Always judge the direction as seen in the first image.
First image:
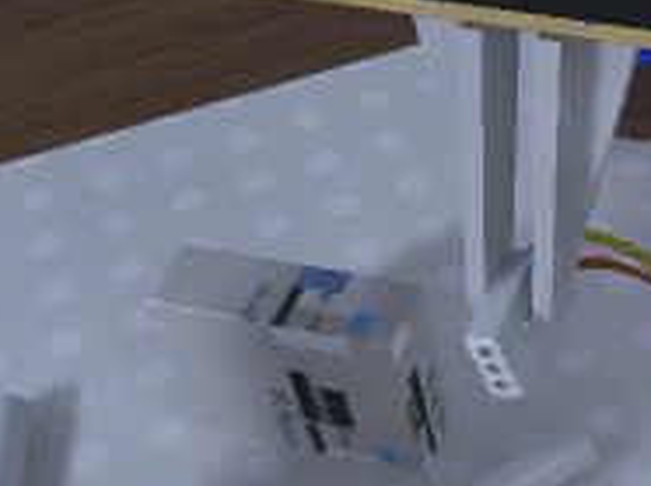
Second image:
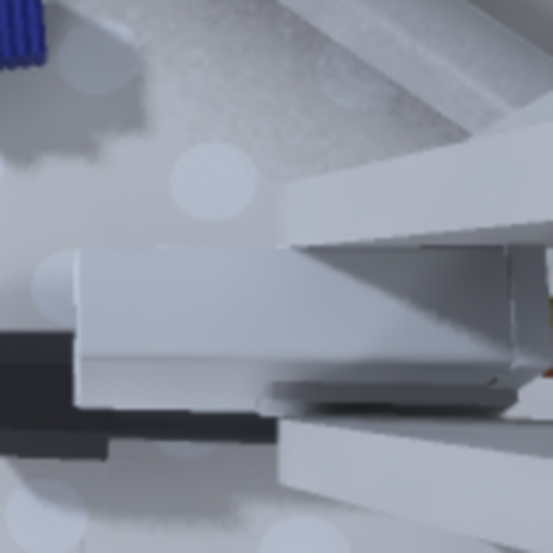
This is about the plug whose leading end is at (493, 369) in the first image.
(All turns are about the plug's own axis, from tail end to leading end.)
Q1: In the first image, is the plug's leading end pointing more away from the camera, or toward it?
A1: toward
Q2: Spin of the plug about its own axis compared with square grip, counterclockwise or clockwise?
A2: counterclockwise
